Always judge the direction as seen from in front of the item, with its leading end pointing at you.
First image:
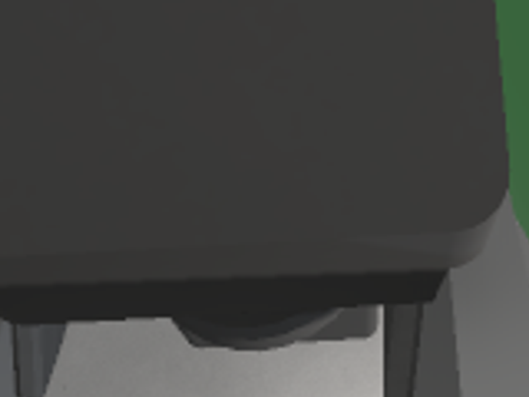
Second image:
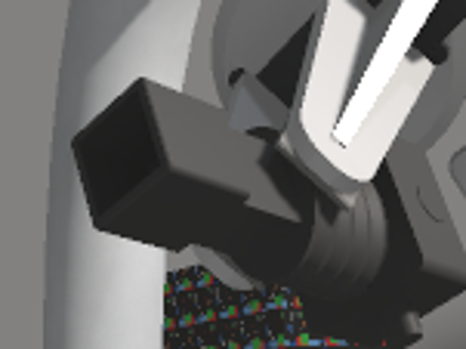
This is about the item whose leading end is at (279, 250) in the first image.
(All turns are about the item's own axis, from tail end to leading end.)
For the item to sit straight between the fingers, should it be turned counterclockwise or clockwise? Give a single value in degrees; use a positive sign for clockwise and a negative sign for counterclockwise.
-7

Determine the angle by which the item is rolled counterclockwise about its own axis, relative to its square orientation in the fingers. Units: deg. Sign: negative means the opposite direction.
-7

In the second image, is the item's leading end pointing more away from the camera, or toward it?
Toward
